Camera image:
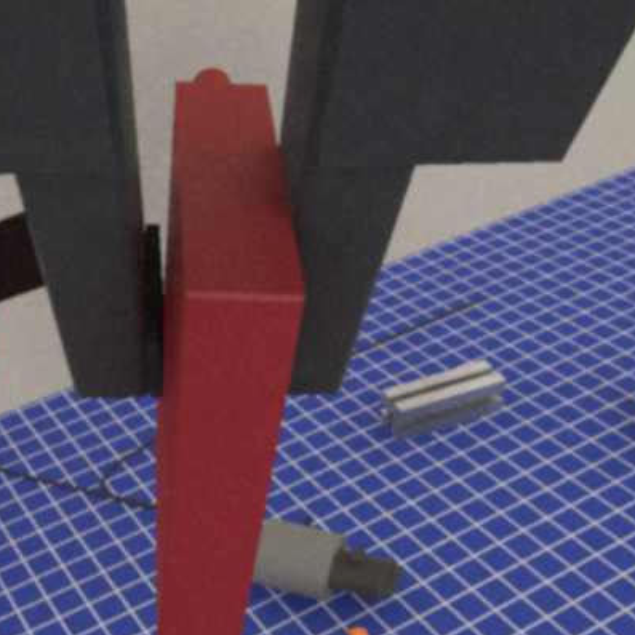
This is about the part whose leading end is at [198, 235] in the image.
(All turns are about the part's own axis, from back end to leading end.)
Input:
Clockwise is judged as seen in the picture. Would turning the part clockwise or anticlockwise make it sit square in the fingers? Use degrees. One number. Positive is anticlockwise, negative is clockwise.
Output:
4
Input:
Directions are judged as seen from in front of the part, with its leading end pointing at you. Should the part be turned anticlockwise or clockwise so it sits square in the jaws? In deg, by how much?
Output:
clockwise, 4°
